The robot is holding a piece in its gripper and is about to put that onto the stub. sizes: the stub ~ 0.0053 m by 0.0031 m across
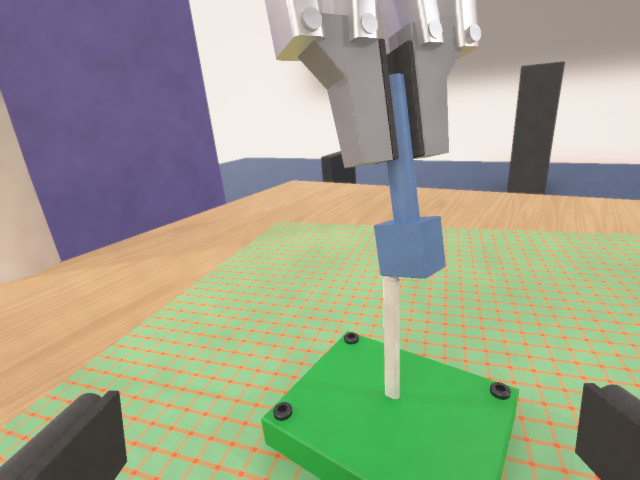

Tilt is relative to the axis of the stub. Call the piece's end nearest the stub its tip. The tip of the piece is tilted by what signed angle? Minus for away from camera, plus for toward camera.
+12°

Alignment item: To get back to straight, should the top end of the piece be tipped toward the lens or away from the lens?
The top end should be tipped 12° toward the lens.

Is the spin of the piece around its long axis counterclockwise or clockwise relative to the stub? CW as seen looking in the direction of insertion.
Clockwise

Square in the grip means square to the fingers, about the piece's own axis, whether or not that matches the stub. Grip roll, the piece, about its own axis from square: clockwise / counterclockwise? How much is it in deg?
Counterclockwise, 20°

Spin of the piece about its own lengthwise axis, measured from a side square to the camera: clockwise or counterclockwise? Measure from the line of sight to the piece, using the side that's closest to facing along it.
Clockwise

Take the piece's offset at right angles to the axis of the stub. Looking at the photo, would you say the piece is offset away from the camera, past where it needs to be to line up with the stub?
No

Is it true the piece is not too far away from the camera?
Yes

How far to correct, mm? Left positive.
6.4 mm

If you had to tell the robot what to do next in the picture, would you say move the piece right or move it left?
I'd say move it left.

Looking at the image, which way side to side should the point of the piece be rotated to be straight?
Left

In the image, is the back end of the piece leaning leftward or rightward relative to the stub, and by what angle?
Leftward, 7°
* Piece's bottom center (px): (412, 271)
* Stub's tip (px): (391, 276)
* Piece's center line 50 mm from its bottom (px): (391, 95)
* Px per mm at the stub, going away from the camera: 1.5
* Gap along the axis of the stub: 3.3 mm
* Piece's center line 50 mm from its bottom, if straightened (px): (416, 86)
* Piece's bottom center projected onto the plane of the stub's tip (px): (412, 281)
